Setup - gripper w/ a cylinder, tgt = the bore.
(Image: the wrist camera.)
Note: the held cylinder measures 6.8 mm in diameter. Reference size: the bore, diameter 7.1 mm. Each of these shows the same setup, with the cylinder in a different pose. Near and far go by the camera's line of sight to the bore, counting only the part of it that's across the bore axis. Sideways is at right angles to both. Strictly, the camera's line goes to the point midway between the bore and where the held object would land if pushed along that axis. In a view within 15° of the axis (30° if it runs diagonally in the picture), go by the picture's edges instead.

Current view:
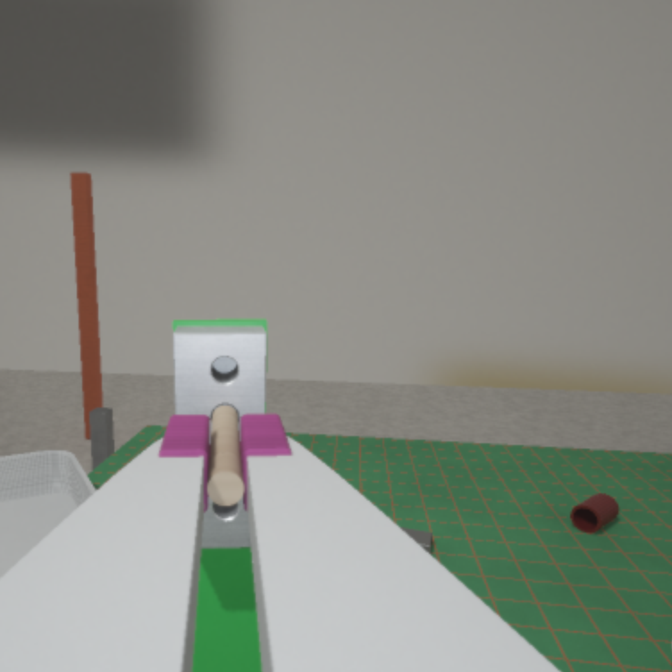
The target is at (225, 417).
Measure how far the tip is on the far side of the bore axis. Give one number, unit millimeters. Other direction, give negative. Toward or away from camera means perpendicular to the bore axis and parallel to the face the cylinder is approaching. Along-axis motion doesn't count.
0.0

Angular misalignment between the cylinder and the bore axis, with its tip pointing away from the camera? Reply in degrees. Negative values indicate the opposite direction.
0

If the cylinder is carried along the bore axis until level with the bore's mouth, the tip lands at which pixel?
(225, 417)

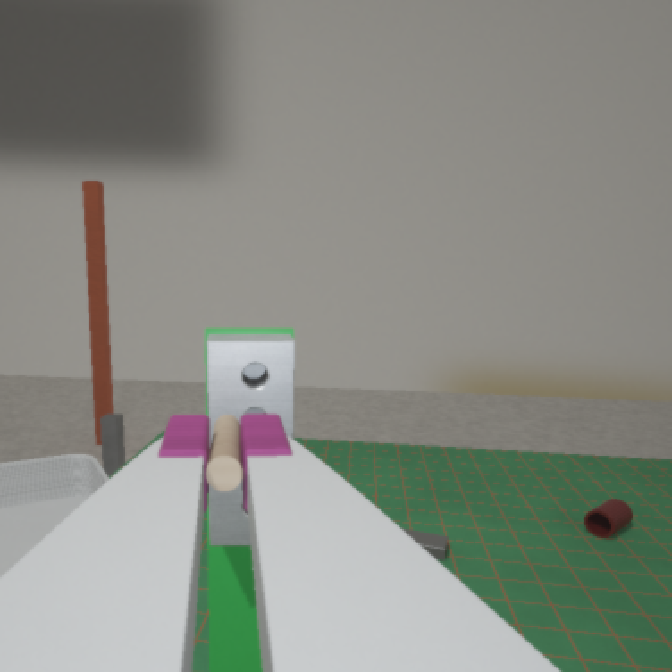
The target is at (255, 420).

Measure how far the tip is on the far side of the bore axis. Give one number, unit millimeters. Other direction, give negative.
-1.1

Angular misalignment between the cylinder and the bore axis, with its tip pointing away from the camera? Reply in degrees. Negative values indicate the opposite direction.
6

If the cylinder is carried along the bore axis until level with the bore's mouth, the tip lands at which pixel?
(227, 418)

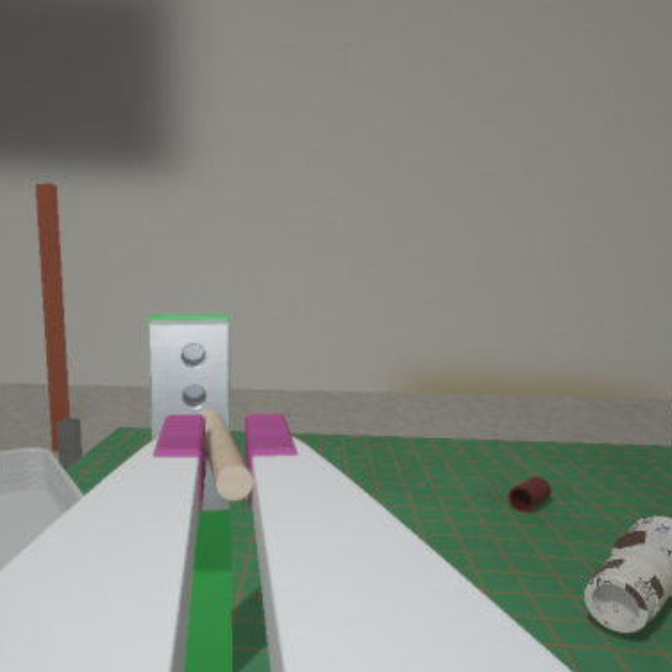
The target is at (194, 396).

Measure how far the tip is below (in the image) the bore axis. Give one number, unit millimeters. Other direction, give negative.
0.6

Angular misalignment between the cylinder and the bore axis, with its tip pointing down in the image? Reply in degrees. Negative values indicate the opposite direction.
1

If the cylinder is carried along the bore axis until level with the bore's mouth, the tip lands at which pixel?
(206, 398)

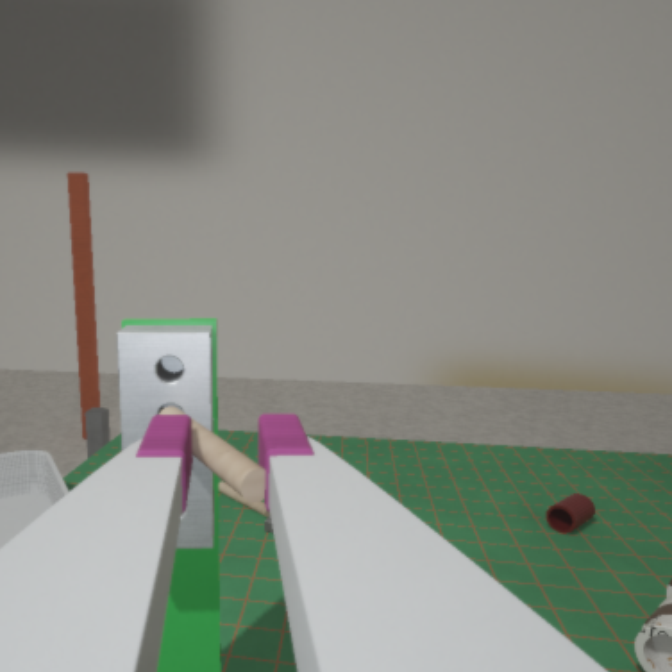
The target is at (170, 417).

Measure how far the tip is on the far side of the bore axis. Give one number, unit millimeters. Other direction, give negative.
0.0

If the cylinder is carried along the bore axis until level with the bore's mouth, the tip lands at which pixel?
(170, 417)

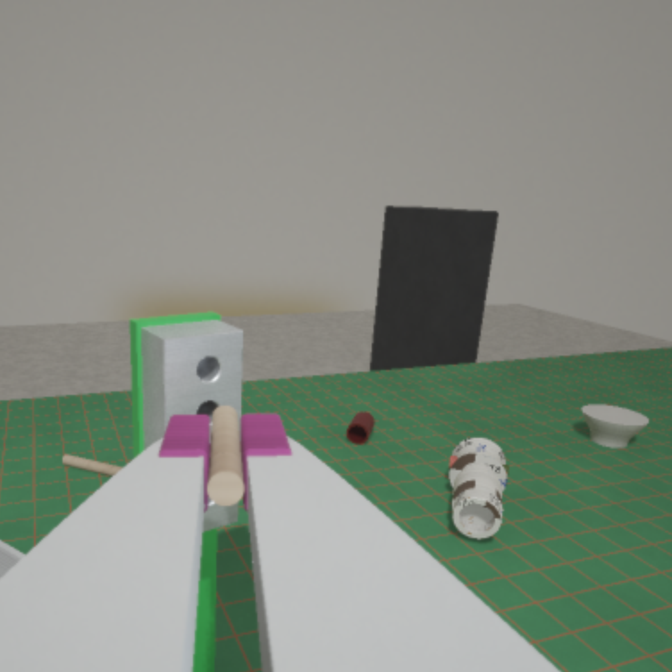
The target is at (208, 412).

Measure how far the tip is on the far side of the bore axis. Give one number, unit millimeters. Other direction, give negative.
-1.3

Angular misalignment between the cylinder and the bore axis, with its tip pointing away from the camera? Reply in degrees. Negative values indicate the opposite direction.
27

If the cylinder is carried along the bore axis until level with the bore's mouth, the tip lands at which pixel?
(208, 406)

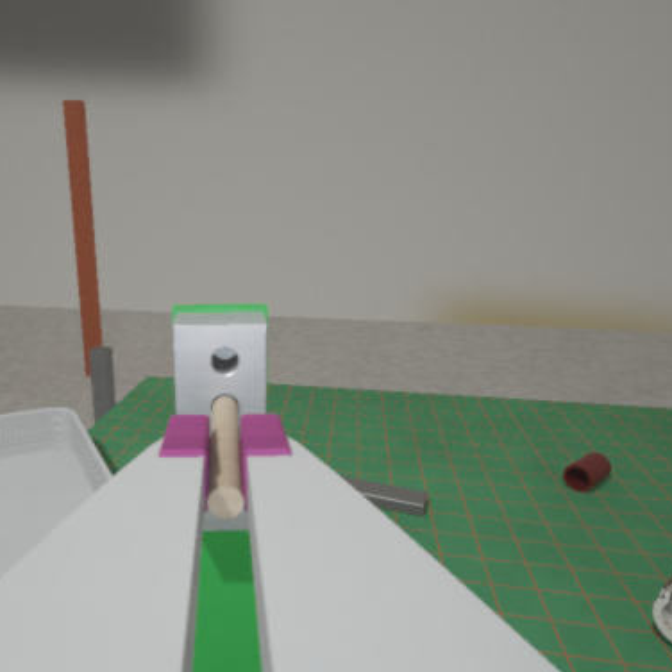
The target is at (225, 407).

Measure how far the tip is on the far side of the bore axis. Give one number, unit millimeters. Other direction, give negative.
-0.1

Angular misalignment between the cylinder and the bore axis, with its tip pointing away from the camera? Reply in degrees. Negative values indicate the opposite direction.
0

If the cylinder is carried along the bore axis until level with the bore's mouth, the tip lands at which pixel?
(225, 407)

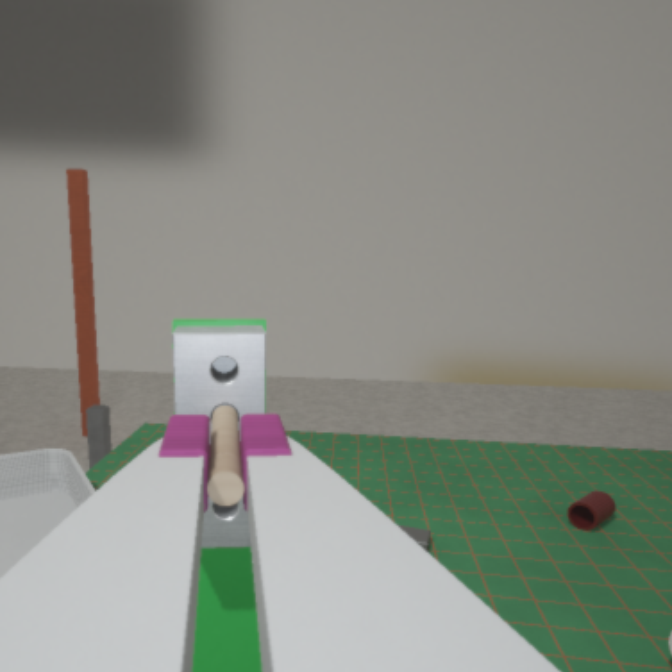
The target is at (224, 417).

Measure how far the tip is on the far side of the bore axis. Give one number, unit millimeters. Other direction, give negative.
0.0

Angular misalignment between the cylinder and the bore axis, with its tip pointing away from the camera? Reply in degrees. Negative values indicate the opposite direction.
0

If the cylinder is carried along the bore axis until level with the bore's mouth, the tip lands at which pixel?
(225, 417)

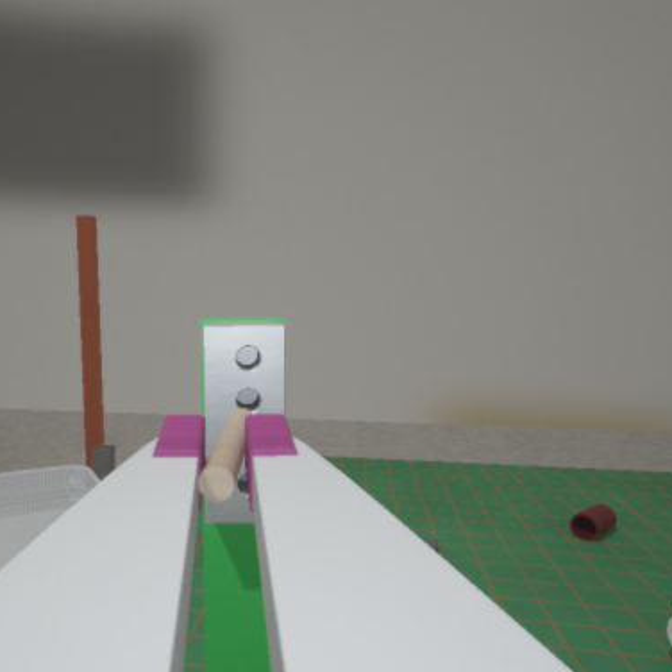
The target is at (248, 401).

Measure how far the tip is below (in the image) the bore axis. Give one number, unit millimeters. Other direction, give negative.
1.8

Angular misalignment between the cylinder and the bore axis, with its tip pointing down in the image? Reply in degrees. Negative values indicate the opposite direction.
-2

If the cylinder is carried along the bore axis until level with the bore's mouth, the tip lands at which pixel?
(239, 407)
